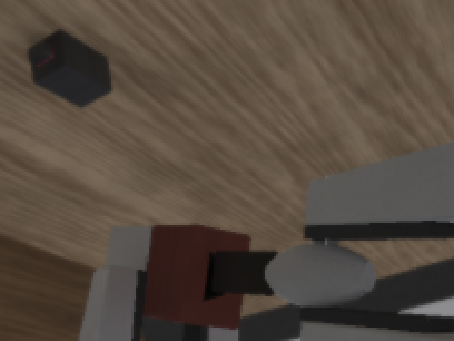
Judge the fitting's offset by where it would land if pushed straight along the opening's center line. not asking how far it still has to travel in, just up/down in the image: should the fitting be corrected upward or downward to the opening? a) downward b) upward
a
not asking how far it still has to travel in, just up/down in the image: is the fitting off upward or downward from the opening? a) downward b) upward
b
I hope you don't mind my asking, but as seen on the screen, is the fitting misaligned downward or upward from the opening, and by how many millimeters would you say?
Upward, 1.1 mm
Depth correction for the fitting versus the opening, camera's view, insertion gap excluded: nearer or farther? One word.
farther
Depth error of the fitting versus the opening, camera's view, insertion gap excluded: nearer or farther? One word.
nearer
